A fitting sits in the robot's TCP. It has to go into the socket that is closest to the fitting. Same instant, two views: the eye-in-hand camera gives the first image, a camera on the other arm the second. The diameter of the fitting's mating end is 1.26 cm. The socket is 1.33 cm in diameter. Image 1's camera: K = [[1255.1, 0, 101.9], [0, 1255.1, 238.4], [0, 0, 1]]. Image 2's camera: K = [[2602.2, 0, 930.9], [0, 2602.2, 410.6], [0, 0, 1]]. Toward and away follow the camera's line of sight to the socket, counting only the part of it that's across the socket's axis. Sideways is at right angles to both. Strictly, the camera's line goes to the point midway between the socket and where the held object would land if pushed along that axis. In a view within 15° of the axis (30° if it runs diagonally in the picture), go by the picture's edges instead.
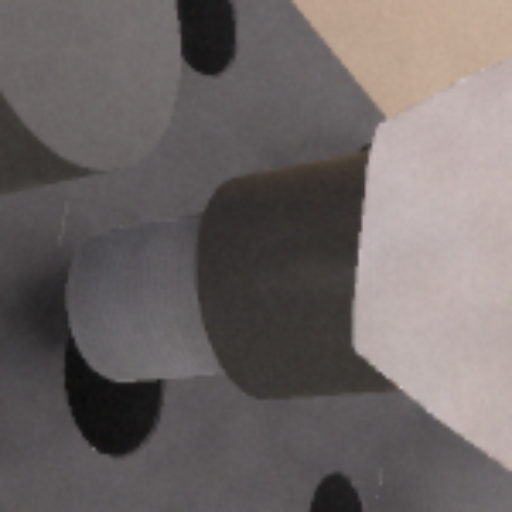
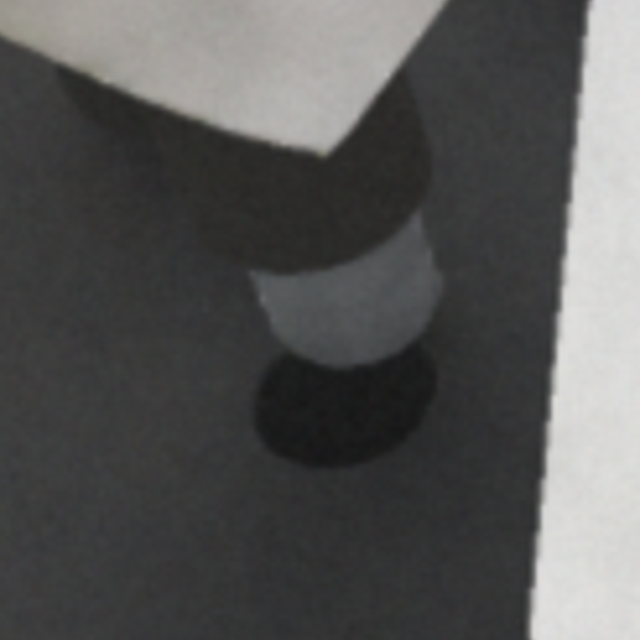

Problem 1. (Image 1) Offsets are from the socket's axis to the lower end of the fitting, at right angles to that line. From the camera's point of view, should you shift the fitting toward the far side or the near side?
The far side
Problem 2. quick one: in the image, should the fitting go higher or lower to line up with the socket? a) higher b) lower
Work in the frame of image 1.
b
